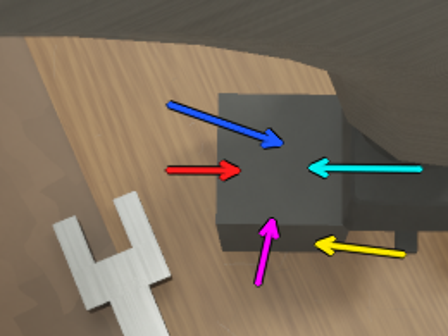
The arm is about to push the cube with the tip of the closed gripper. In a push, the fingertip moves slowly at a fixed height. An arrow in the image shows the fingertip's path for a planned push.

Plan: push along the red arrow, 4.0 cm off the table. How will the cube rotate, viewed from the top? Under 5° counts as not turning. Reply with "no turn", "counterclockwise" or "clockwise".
no turn
